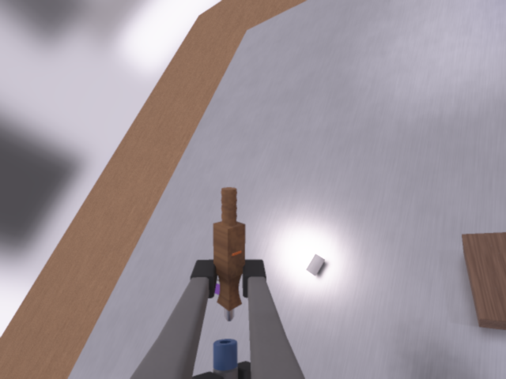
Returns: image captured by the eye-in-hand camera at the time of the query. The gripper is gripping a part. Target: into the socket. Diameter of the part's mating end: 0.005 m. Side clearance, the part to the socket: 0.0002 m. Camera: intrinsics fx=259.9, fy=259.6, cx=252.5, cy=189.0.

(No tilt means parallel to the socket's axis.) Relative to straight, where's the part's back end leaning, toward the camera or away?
It's leaning toward the camera.

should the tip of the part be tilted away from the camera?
no

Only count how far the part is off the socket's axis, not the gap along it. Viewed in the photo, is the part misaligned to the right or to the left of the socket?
Right

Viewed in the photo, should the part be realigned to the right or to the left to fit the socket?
Left
